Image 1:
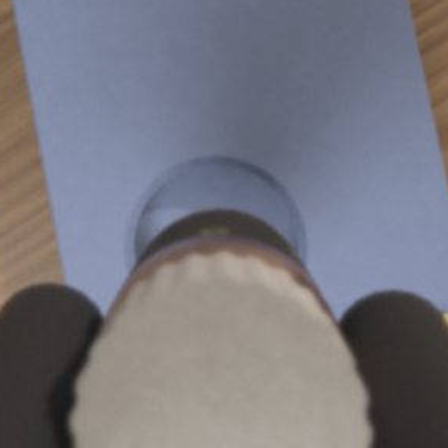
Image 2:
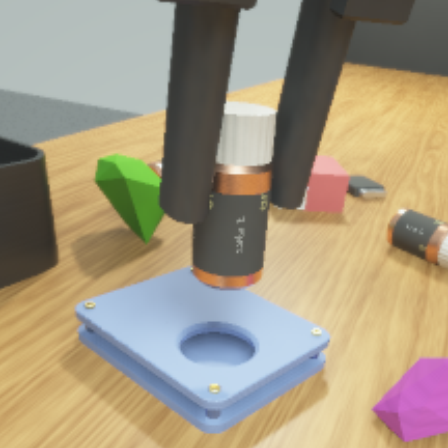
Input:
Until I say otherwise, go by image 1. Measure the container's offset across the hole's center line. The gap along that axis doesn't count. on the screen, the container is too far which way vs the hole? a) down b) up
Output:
a
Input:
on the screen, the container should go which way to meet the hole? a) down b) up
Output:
b
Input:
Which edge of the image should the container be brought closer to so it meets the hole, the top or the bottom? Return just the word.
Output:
top
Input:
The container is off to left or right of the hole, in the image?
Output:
Right
